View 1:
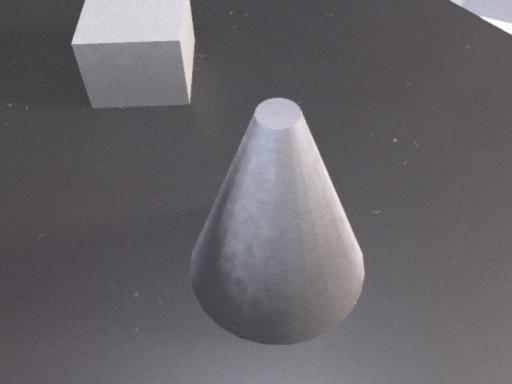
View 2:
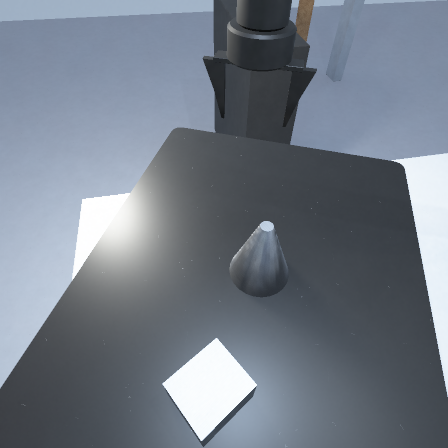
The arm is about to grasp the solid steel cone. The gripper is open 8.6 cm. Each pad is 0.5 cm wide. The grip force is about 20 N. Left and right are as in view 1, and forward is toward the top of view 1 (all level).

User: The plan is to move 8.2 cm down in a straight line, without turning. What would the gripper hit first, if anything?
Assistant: Nothing
